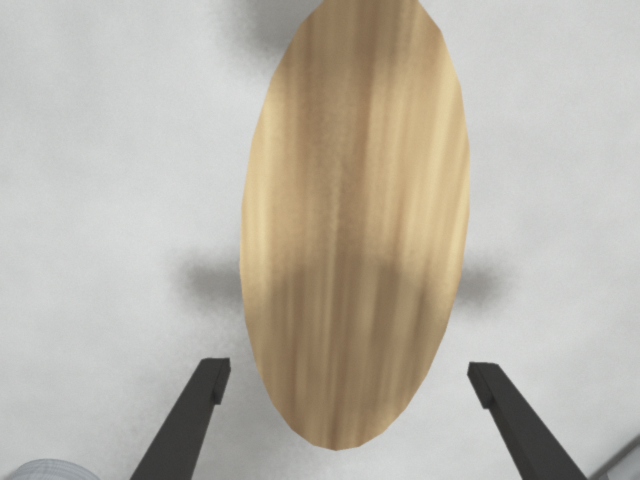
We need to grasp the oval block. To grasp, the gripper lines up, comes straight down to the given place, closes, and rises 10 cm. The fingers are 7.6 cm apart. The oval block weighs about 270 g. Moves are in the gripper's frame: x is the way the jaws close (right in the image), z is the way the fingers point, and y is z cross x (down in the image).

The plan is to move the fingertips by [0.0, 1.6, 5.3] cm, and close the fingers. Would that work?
Yes.

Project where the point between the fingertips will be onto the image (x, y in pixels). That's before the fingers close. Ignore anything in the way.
[339, 314]

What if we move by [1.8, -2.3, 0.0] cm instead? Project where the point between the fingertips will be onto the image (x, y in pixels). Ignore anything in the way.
[411, 304]

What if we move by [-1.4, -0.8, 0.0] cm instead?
[306, 343]

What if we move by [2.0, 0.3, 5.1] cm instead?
[387, 293]

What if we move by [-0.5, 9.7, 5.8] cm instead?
[326, 434]

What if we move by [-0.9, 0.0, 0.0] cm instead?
[320, 365]
